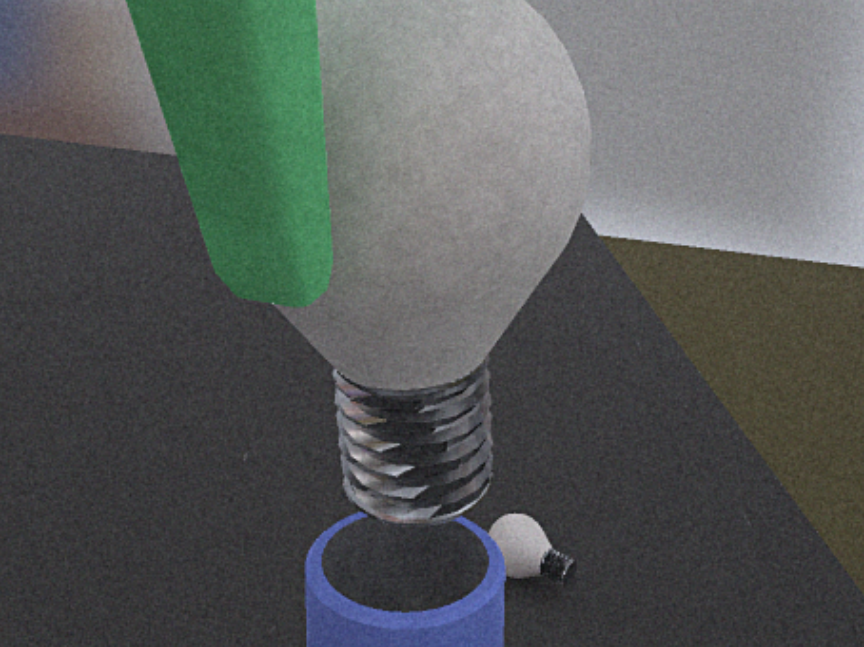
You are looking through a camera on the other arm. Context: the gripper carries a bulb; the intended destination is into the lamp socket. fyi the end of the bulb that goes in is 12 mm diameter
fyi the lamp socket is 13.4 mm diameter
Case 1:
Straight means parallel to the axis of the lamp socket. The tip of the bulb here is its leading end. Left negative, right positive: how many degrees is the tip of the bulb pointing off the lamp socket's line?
4°
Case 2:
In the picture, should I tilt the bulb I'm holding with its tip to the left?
Yes
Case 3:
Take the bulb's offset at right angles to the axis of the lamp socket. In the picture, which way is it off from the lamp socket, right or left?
right
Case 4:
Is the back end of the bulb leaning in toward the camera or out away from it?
toward
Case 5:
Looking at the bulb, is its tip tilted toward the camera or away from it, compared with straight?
away
